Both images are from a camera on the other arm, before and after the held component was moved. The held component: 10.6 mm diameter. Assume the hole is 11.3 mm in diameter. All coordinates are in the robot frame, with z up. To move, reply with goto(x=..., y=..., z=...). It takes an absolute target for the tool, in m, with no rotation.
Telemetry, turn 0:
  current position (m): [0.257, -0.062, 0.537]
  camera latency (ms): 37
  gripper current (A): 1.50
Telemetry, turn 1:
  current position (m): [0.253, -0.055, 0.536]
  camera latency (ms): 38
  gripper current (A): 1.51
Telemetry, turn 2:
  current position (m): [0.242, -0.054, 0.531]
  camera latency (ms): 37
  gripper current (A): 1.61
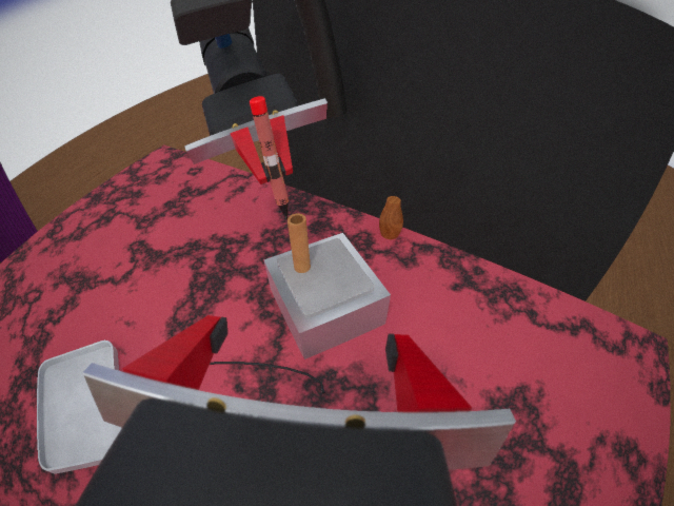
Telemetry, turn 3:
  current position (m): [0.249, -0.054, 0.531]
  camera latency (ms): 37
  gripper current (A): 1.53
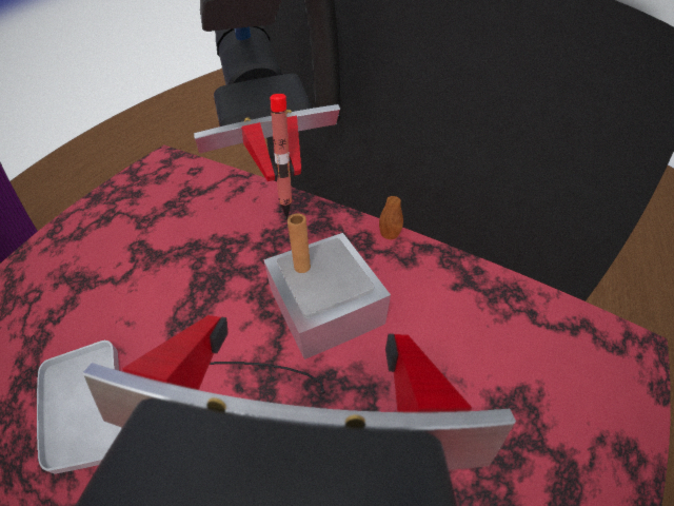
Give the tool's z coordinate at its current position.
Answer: 0.531
